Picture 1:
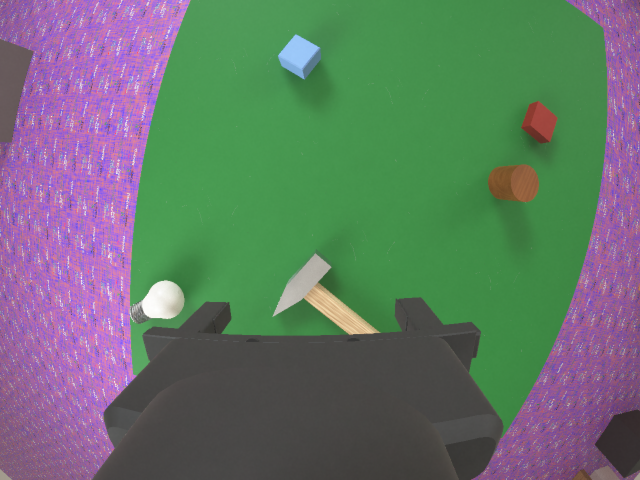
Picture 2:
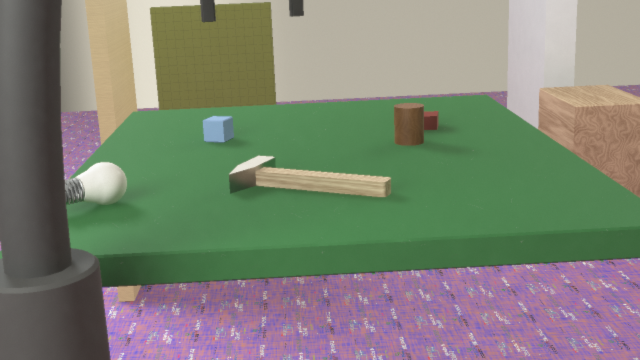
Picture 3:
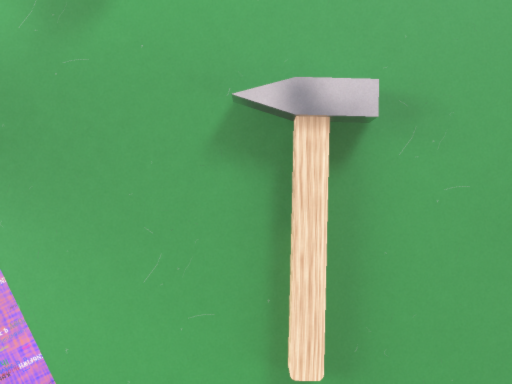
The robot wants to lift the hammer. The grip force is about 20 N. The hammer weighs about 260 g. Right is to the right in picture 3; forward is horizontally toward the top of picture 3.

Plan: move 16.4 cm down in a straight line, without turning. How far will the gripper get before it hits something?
All the way
